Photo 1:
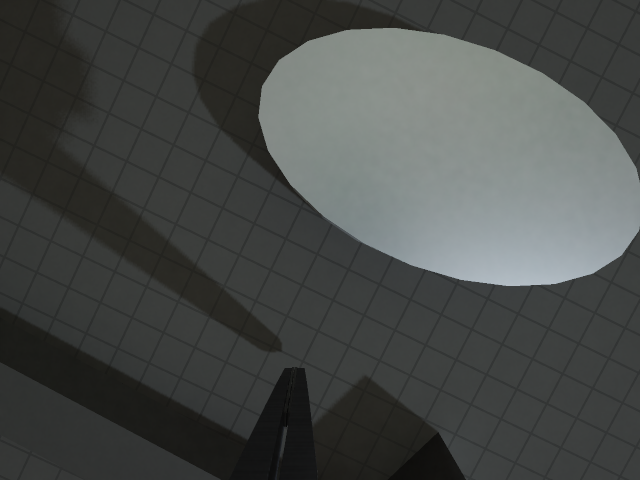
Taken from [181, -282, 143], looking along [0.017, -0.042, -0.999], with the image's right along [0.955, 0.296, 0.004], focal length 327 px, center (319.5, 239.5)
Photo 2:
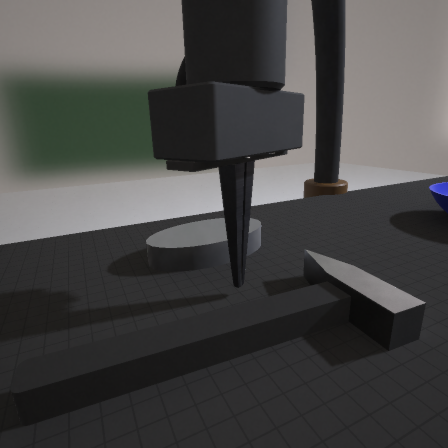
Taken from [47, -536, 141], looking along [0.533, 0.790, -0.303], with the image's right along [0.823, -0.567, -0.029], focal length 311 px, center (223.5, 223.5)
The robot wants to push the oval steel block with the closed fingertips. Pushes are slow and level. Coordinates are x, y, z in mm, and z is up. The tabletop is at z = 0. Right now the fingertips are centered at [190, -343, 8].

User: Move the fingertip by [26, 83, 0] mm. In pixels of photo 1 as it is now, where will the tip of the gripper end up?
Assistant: [414, 201]

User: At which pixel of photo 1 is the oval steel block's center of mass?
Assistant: [439, 166]

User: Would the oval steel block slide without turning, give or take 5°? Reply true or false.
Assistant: true
